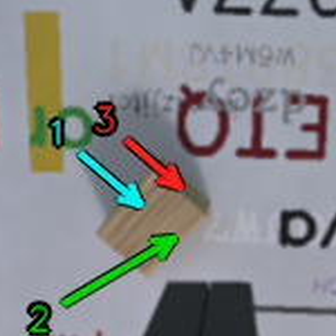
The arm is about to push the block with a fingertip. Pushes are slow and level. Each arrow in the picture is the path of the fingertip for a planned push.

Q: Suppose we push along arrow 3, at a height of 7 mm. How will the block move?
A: It slides, and turns clockwise by about 50° (seen from above).
